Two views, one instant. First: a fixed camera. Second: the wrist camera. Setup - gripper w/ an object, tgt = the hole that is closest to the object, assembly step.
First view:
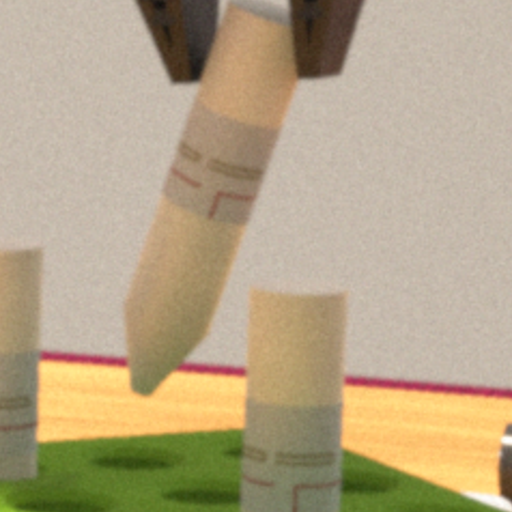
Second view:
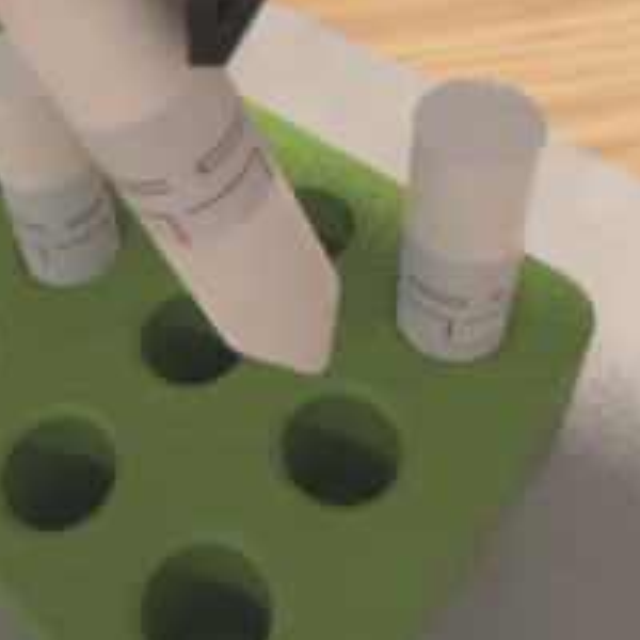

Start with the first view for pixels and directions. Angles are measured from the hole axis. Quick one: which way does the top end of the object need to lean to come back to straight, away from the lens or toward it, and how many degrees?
Away from the lens, 8°
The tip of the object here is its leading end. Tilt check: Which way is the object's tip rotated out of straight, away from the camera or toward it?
The tip is rotated 8° away from the camera.
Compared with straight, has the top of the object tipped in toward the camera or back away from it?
It has tipped 8 degrees in toward the camera.
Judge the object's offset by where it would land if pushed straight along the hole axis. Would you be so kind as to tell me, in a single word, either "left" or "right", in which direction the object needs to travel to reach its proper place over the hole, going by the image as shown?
left
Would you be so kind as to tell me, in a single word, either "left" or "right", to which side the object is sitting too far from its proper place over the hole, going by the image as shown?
right
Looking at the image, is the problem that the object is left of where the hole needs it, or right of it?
It's right of it.
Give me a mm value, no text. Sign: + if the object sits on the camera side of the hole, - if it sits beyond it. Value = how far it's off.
6
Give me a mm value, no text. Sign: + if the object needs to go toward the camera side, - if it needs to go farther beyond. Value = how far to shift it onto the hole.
-6
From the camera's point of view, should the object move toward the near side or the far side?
Toward the far side.
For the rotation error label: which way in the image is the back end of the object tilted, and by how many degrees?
Right, 16°
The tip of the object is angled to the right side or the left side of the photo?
It is angled to the left side.
